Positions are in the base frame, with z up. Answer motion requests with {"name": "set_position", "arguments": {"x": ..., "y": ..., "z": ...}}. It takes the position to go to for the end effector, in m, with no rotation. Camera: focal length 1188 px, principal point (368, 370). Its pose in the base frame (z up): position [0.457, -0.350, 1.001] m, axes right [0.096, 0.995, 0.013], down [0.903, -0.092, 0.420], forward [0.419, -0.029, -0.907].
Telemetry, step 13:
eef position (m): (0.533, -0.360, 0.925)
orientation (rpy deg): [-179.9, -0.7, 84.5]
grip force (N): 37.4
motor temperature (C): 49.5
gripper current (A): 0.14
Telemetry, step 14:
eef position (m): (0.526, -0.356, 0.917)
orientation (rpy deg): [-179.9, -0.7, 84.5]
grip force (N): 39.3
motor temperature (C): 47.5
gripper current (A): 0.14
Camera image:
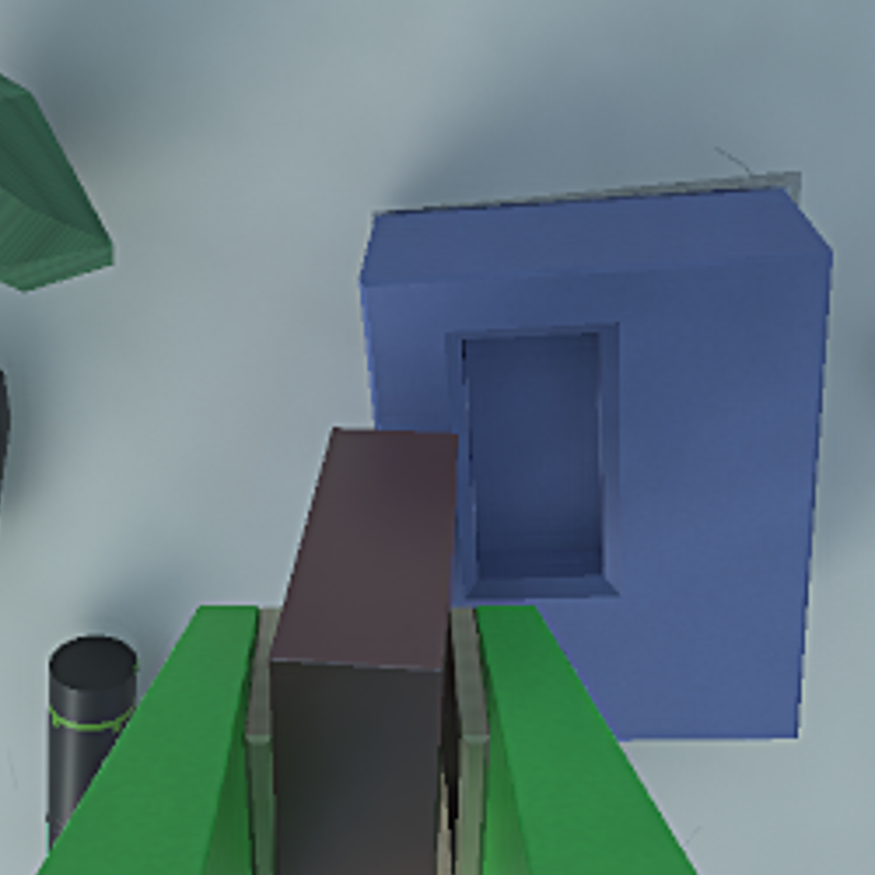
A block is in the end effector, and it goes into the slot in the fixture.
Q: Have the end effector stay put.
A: {"name": "set_position", "arguments": {"x": 0.526, "y": -0.356, "z": 0.917}}
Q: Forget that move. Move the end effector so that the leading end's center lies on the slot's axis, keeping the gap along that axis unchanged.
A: {"name": "set_position", "arguments": {"x": 0.520, "y": -0.341, "z": 0.918}}
